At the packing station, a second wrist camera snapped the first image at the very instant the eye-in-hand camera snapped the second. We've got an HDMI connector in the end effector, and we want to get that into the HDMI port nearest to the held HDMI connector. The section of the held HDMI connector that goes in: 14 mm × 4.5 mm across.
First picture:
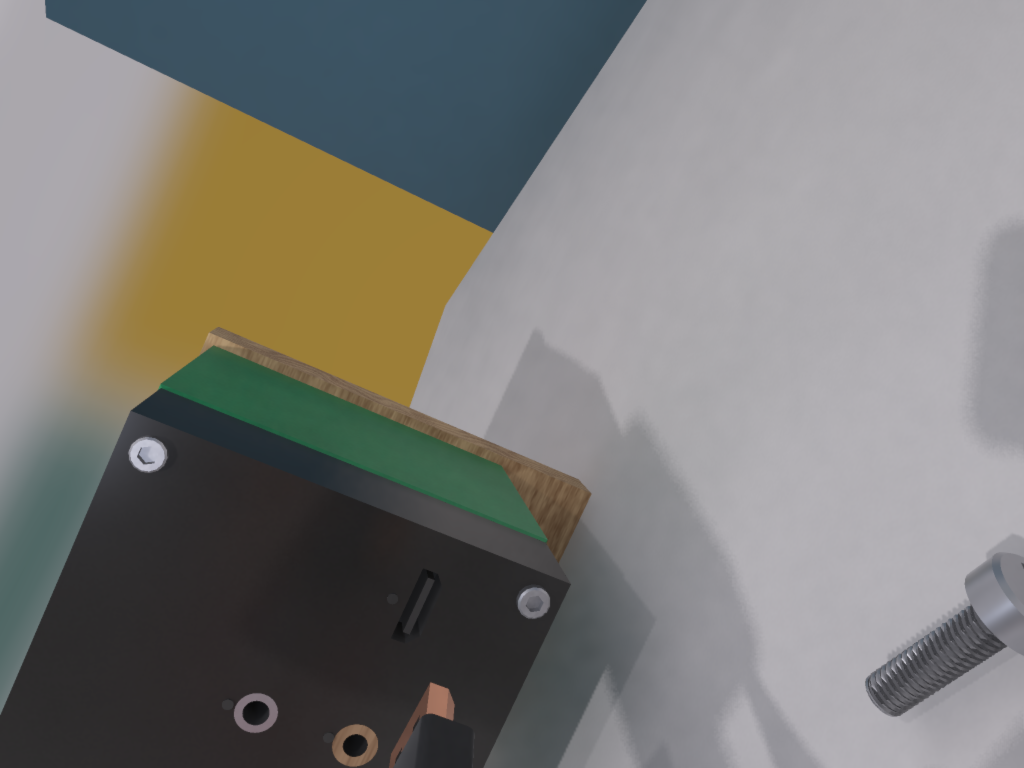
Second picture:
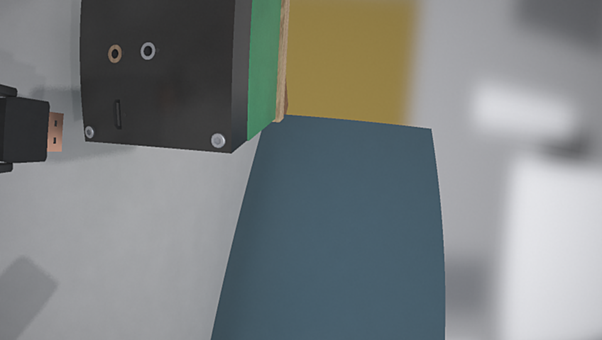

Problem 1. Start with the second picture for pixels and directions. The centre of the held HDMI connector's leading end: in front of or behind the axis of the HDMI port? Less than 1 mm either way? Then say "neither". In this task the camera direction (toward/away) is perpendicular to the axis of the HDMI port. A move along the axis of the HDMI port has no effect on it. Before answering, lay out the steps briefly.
The second picture: tip at [59, 132], HDMI port at [116, 114]
The first picture: tip at [425, 722], HDMI port at [419, 607]
Let g be the gap along the axis, d the offset away from the second picture's camera, and s the offset downward in the second picture
s ≈ -0.4 mm
In the second picture it looks 24.2 mm out along the axis: 0.65 g + 0.76 d = 24.2
In the first picture it looks -1.6 mm across the axis (right is positive): 0.94 d + 0.33 s = -1.6
Solving: g = 39.1 mm, d = -1.6 mm
Final answer: in front
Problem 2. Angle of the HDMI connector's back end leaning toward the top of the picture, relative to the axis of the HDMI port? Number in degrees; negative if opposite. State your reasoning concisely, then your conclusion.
Tip at [59, 132]
20 mm back along its center line: [19, 130]
If it were straight, that would be at [18, 147]
The difference has a component of 15.3 px toward the top of the picture
At about 3.01 px/mm, that's 15.3 / 3.01 = 5.1 mm
Its back end leans asin(5.1 / 20) = 15° that way, so its tip points toward the bottom of the picture
Final answer: 15
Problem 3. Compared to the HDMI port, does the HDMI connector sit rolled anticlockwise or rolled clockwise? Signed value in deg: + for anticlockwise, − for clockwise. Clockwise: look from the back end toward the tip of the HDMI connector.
1
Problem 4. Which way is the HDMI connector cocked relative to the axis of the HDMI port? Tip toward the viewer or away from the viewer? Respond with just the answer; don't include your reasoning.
away
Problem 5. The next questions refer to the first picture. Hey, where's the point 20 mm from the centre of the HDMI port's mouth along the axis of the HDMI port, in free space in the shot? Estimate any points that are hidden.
[427, 658]
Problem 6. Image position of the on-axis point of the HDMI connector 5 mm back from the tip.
[422, 750]
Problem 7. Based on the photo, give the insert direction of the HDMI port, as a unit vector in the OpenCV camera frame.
[-0.17, -0.16, 0.97]
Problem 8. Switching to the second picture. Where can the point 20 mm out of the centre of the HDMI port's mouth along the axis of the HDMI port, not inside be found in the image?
[88, 123]
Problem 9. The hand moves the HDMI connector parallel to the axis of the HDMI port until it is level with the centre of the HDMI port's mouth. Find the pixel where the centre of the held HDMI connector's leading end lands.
[119, 113]
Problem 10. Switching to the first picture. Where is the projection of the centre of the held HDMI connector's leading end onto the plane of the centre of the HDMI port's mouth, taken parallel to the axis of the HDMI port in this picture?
[410, 608]
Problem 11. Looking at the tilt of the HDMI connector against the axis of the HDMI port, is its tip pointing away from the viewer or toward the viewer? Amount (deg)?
12 deg toward
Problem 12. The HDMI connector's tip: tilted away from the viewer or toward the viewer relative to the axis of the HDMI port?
toward
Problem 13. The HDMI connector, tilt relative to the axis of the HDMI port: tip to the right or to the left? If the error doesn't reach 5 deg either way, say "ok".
right
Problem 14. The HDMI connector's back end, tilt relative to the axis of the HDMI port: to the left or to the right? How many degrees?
11 deg left
